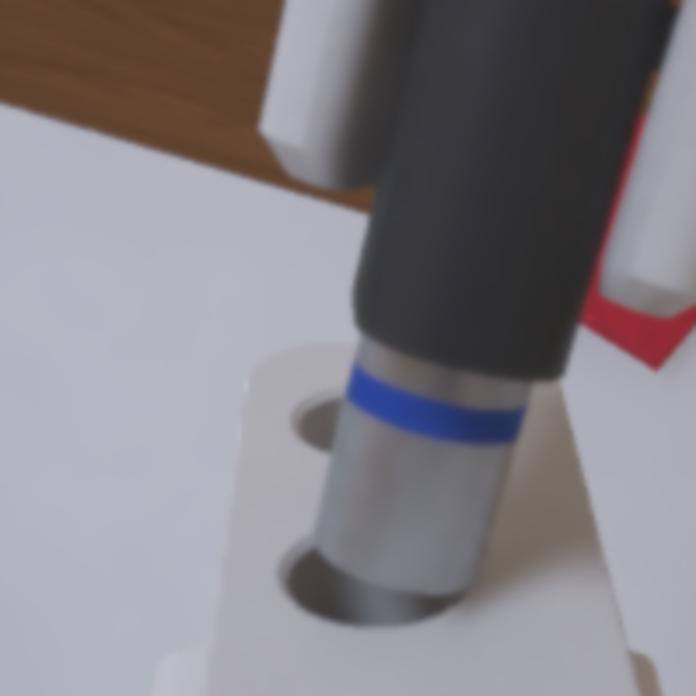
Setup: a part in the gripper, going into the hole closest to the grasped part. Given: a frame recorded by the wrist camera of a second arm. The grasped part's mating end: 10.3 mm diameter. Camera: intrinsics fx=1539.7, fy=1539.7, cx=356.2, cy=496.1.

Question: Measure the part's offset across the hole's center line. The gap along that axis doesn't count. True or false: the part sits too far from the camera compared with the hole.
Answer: False

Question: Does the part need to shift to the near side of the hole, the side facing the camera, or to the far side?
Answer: far

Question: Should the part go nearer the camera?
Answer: No

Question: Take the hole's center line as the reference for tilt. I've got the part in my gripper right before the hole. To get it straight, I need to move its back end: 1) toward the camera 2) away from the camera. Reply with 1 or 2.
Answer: 1

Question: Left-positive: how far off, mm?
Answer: -1.2 mm

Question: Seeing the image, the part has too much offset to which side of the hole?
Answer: The right

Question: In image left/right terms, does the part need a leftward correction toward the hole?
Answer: Yes

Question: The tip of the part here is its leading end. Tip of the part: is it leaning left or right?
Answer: Left.

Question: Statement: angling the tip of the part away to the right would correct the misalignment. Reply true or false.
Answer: true

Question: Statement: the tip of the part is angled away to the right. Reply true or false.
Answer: false
